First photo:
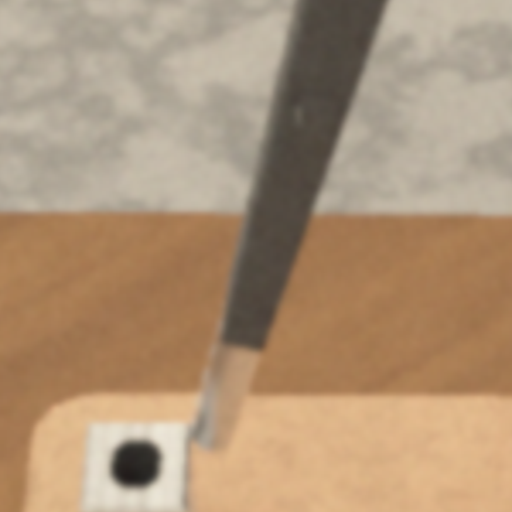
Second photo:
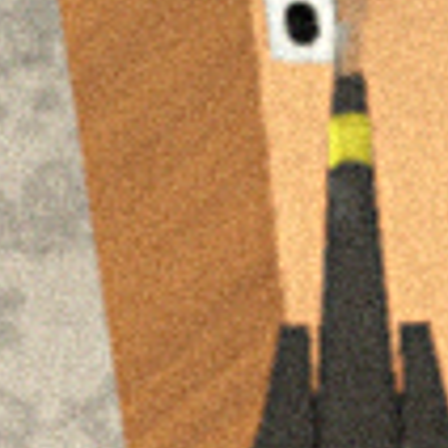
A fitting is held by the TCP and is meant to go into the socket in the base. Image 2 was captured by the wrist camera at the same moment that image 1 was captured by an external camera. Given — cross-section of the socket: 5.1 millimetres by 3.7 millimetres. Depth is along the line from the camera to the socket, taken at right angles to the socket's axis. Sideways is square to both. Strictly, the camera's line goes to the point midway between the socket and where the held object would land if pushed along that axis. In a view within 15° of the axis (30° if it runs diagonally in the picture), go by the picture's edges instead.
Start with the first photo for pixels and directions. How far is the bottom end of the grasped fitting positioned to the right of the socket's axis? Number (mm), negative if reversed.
+5.4

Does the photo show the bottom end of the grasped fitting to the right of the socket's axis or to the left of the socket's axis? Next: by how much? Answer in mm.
right, 5.4 mm

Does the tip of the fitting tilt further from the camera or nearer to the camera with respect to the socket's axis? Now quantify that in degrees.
further, 6°

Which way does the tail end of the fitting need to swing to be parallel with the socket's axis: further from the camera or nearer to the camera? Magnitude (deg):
further, 6°

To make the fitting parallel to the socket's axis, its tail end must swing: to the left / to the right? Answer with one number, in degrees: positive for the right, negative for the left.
-12

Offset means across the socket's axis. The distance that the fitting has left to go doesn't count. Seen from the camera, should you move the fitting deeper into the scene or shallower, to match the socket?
Deeper

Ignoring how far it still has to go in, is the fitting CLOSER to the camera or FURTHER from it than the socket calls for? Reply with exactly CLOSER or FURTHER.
CLOSER
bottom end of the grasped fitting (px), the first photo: (212, 428)
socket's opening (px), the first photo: (136, 463)
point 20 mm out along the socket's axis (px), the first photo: (122, 248)
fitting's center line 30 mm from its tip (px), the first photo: (302, 121)
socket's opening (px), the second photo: (301, 23)
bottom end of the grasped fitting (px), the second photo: (347, 41)
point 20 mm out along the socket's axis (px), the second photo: (247, 114)
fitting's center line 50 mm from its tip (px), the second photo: (356, 383)
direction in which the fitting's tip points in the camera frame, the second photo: [0.00, -0.42, 0.91]
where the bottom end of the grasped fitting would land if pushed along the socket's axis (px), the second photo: (356, 25)
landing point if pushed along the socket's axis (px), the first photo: (214, 466)

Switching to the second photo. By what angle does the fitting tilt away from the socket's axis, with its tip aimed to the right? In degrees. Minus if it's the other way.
-13
